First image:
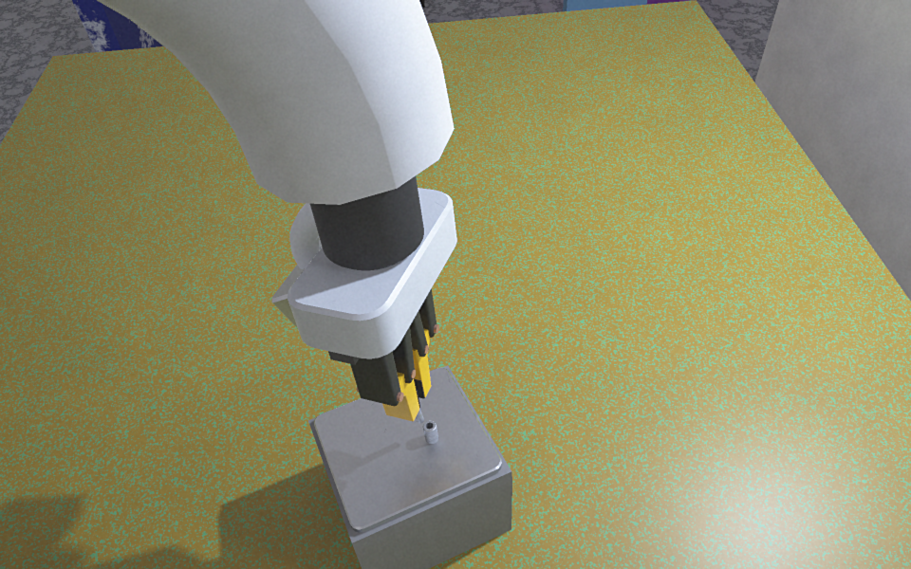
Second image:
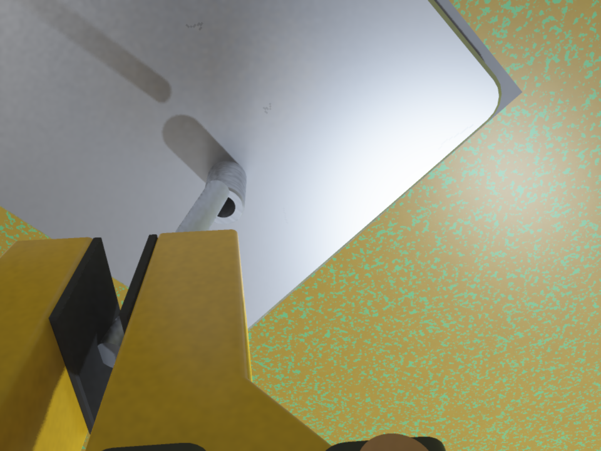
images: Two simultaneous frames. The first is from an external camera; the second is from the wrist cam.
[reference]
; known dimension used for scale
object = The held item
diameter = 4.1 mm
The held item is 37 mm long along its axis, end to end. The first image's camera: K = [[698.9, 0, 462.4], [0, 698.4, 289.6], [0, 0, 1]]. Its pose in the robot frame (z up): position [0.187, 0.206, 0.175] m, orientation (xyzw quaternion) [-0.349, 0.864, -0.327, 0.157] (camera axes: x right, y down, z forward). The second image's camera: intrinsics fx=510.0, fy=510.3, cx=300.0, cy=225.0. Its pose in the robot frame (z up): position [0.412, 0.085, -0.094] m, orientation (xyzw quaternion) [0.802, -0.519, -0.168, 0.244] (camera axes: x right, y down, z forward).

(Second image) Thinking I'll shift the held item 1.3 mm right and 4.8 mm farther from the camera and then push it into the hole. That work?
Not yet. Tilt the held item's back end 12 degrees right and 7 degrees closer to the camera, pivoting on its tip. Then make that move, and slide it straight in.
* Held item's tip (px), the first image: (420,420)
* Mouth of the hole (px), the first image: (429,425)
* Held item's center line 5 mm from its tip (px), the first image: (419,416)
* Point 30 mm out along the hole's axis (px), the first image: (422,391)
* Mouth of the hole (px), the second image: (223,206)
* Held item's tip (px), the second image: (217,190)
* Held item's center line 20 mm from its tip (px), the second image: (172,262)
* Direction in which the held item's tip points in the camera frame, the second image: [0.17, -0.54, 0.82]
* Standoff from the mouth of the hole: 3.6 mm
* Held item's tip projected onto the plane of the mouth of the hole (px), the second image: (219,181)
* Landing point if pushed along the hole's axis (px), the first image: (421,423)

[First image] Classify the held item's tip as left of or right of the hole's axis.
Left
